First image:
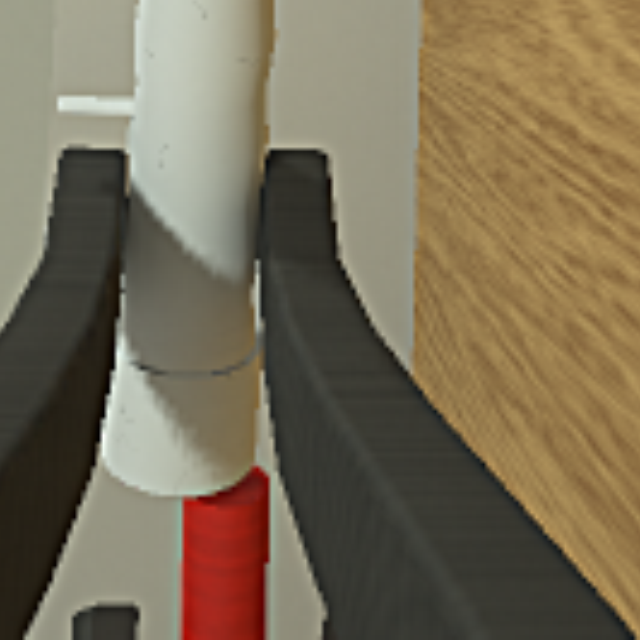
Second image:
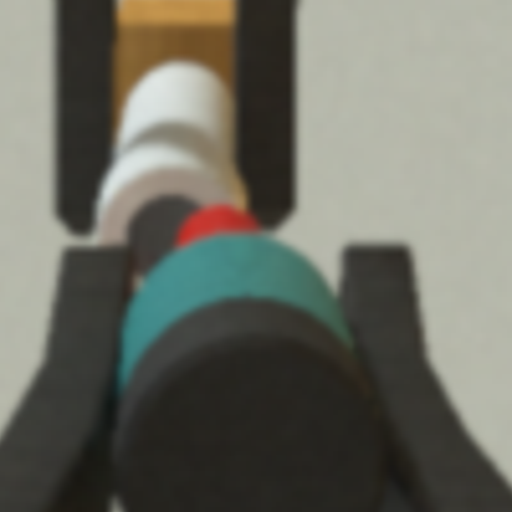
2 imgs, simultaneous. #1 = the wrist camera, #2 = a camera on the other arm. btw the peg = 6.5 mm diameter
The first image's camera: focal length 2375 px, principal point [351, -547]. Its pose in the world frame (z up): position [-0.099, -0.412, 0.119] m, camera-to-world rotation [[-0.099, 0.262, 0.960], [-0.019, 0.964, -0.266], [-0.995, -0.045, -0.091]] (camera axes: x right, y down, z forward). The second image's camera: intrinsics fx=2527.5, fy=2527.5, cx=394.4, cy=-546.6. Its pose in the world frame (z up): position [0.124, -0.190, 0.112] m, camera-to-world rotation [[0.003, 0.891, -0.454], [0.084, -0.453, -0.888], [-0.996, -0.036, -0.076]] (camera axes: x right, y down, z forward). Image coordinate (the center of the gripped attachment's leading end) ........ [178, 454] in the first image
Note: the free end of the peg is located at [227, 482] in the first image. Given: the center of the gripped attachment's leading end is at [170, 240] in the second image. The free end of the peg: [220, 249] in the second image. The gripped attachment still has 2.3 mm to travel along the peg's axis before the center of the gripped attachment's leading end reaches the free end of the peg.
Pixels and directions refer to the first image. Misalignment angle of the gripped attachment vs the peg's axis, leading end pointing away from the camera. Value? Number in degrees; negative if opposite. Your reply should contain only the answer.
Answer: 2
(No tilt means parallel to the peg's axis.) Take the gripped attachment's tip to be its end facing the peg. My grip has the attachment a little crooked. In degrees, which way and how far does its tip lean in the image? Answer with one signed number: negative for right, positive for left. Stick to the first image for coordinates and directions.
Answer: 2°
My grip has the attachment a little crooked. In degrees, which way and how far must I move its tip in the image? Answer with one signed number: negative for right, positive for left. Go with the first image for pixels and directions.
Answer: -2°
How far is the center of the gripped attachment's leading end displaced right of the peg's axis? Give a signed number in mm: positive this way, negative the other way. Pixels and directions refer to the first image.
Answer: -4
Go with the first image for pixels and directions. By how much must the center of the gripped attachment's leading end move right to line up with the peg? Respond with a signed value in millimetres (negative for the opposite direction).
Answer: 4
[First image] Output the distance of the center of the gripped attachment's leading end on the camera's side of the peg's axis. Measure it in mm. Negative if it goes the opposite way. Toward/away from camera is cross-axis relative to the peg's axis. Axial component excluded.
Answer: 0
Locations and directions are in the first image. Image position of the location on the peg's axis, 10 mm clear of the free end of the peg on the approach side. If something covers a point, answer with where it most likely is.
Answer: [230, 355]
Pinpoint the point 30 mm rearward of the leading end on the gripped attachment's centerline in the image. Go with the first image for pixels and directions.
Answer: [202, 71]
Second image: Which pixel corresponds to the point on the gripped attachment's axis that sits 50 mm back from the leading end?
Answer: [181, 101]
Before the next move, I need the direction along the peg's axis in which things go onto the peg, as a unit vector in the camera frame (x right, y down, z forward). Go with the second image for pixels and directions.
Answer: [0.10, -0.08, -0.99]
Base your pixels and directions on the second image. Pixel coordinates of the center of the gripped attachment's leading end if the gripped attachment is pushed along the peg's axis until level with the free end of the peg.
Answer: [171, 248]
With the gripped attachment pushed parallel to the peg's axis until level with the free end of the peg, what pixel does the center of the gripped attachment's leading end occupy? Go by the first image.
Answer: [177, 484]
